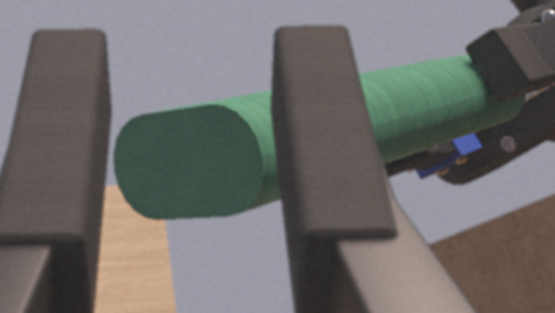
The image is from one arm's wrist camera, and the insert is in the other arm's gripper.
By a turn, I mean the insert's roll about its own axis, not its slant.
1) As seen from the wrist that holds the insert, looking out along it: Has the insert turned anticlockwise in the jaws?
Yes
